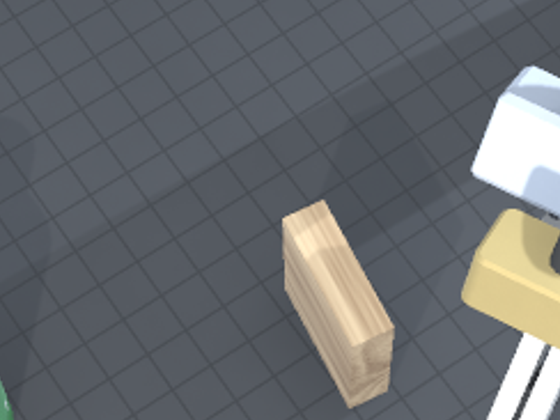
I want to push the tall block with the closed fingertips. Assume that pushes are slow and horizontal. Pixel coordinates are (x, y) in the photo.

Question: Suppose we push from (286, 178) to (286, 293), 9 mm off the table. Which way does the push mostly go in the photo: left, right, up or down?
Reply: down

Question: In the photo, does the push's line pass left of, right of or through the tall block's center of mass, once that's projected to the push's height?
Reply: Left of it

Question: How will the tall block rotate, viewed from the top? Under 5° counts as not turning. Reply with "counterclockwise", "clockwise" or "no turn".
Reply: counterclockwise
